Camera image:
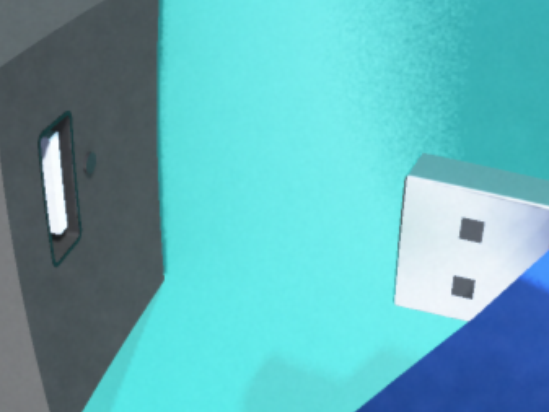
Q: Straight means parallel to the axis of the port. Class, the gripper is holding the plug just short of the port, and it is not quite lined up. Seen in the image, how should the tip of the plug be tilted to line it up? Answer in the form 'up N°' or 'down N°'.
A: down 1.8°
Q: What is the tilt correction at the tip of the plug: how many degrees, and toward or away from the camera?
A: 5.1° toward the camera
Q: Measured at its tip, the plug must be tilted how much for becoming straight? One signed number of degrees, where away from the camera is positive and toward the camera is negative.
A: -5.1°
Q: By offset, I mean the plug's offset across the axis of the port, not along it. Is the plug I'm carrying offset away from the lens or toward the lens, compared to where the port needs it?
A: It's offset toward the lens.
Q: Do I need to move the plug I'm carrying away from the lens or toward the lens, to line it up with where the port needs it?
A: I need to move it away from the lens.
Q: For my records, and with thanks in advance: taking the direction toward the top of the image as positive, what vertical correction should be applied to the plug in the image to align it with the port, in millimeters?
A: -2 mm
